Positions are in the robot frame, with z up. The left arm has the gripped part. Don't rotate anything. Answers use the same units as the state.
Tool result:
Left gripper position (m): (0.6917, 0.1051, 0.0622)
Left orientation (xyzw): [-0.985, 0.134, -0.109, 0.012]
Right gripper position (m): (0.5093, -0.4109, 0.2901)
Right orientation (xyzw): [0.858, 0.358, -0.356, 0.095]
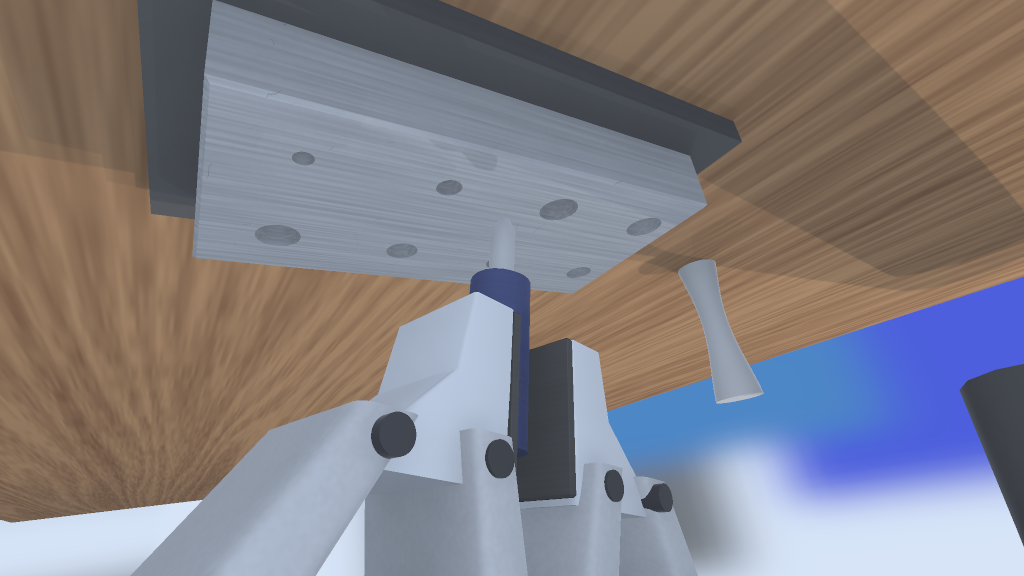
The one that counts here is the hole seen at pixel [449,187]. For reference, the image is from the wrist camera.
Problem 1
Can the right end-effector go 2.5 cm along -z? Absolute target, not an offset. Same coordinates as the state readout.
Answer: (0.5093, -0.4109, 0.2651)
